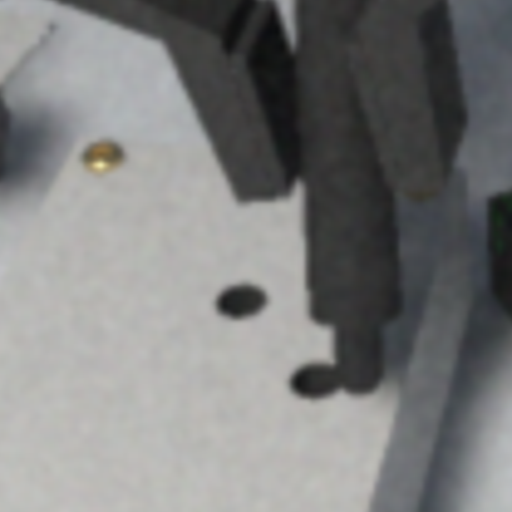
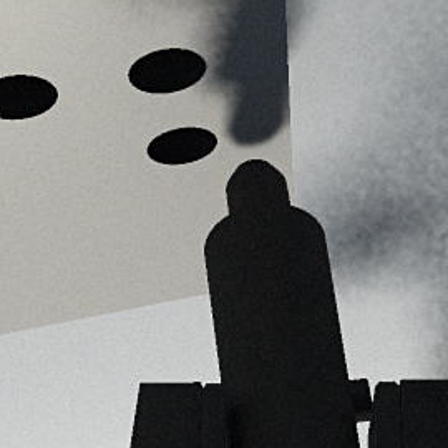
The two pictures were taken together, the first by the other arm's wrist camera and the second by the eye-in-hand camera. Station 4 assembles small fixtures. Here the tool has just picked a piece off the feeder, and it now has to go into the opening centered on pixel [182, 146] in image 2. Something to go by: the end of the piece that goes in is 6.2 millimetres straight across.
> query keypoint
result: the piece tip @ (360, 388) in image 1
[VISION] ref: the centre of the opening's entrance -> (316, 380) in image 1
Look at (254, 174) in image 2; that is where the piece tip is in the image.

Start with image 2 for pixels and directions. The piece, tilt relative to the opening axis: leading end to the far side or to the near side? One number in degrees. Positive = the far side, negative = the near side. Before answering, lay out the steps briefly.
If it were straight, the piece would be seen about 61° from end-on
It's seen about 43° from end-on
Its back end leans 61 - 43 = 18° to the near side, so its leading end points to the far side
Answer: 18

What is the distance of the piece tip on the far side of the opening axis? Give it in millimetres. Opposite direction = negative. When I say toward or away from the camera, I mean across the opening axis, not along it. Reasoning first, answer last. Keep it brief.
Image 2: leading end at (254, 174), opening at (182, 146)
Image 1: leading end at (360, 388), opening at (316, 380)
Let g be the gap along the axis, d the offset away from image 2's camera, and s the offset to the right in image 2
s ≈ 6.6 mm
In image 2 it looks 4.1 mm out along the axis: 0.86 g + 0.51 d - 0.02 s = 4.1
In image 1 it looks -1.6 mm out along the axis: 0.73 g - 0.66 d - 0.19 s = -1.6
Solving: g = 2.8 mm, d = 3.6 mm
Answer: 3.6

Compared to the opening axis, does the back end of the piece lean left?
Yes

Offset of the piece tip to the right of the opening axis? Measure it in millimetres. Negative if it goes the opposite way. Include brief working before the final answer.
Leading end at (254, 174), opening at (182, 146)
Gap along the axis ≈ 2.8 mm
Pushed straight in, it lands at (249, 151)
Its miss has a component of 64.8 px right
Scale that way ≈ 9.86 px/mm
Offset = 64.8 / 9.86 = 6.6 mm
Answer: 6.6
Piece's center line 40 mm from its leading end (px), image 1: (341, 78)
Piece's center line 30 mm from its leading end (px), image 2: (289, 411)
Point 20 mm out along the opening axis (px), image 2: (217, 328)
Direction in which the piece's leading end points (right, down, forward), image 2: [-0.15, -0.69, 0.71]
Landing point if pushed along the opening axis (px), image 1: (362, 404)
